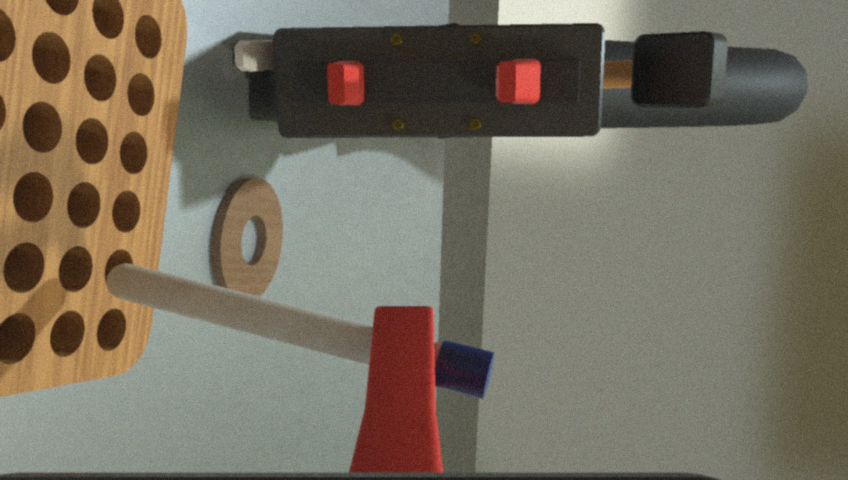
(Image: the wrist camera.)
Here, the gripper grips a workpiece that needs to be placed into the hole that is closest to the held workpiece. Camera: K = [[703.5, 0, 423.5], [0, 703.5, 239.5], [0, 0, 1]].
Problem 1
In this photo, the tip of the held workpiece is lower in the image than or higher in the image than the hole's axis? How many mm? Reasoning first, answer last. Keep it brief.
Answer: Tip at (110, 277), hole at (76, 269)
Gap along the axis ≈ 9.1 mm
Pushed straight in, it lands at (77, 273)
Its miss has a component of 3.9 px toward the bottom of the picture
Scale that way ≈ 4.28 px/mm
Offset = 3.9 / 4.28 = 0.9 mm
Final answer: 0.9 mm lower
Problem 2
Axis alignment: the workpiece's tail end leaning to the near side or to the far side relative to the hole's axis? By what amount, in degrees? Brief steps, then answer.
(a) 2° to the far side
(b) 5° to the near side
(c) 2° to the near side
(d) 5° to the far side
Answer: If it were straight, the workpiece would be seen about 52° from end-on
It's seen about 57° from end-on
Its tail end leans 57 - 52 = 5° to the far side, so its tip points to the near side
Final answer: d
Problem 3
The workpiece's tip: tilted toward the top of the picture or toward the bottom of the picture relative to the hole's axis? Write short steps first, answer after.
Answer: Tip at (110, 277)
50 mm back along its center line: (310, 329)
If it were straight, that would be at (308, 303)
The difference has a component of 25.9 px toward the bottom of the picture
At about 4.64 px/mm, that's 25.9 / 4.64 = 5.6 mm
Its tail end leans asin(5.6 / 50) = 6° that way, so its tip points toward the top of the picture
Final answer: up
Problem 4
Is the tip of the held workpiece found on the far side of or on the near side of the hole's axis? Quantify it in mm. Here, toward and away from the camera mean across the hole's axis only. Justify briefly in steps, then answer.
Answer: Tip at (110, 277), hole at (76, 269)
Gap along the axis ≈ 9.1 mm
Pushed straight in, it lands at (77, 273)
Its miss has a component of 2.4 px to the far side
Scale that way ≈ 3.06 px/mm
Offset = 2.4 / 3.06 = 0.8 mm
Final answer: 0.8 mm to the far side
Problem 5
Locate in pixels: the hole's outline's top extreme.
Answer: (80, 246)
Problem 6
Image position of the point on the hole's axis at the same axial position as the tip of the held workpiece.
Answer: (109, 273)
